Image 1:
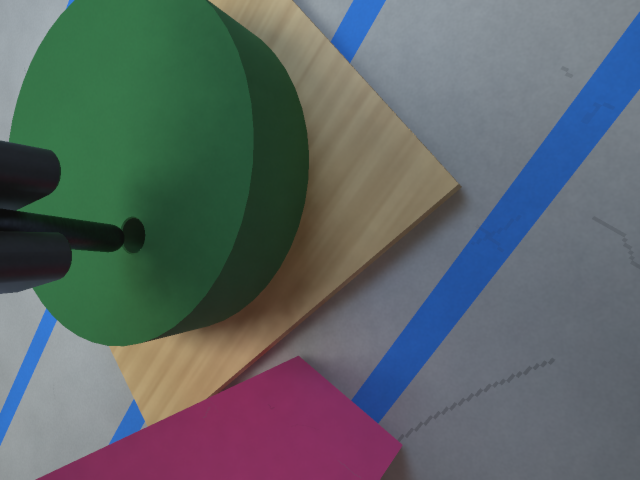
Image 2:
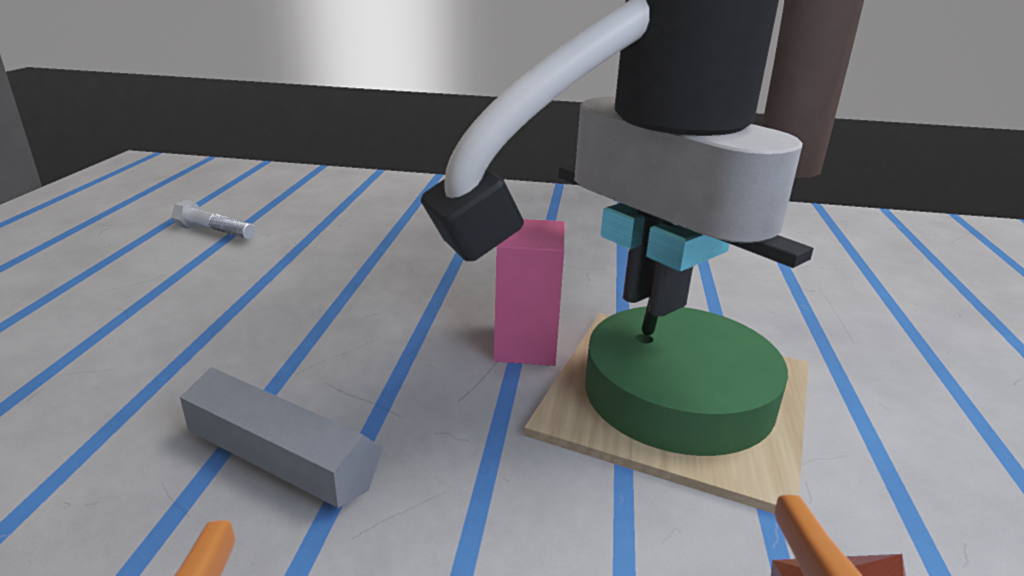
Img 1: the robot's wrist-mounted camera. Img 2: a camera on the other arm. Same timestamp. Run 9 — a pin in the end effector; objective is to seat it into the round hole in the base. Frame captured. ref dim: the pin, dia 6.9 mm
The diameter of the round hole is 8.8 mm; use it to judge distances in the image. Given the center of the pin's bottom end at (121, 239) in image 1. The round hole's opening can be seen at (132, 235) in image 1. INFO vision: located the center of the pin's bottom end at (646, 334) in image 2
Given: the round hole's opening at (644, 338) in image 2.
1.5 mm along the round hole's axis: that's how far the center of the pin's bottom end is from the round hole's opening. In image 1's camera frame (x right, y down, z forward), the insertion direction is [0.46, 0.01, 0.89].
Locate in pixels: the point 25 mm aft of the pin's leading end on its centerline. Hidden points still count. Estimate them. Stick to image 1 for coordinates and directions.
(7, 226)
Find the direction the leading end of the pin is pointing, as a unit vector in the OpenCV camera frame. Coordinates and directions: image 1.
[0.48, 0.10, 0.87]
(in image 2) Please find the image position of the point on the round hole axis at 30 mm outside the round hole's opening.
(652, 286)
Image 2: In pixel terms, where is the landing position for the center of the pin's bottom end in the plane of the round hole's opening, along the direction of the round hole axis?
(646, 336)
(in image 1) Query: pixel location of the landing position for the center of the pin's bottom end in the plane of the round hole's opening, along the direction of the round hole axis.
(126, 239)
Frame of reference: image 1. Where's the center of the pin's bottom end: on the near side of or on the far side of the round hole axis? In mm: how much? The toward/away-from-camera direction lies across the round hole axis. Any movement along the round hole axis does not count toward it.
Far side, 2.0 mm
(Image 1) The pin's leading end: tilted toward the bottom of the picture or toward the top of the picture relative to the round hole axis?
Down
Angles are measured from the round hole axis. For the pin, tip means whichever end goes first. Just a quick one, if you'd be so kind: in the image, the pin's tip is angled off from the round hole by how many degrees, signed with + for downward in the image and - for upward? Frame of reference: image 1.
+5°
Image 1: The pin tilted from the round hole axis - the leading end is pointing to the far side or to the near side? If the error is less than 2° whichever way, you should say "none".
none
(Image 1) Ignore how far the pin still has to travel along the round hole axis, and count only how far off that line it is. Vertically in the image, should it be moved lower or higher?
Higher
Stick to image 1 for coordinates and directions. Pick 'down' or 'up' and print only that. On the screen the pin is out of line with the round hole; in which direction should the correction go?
up
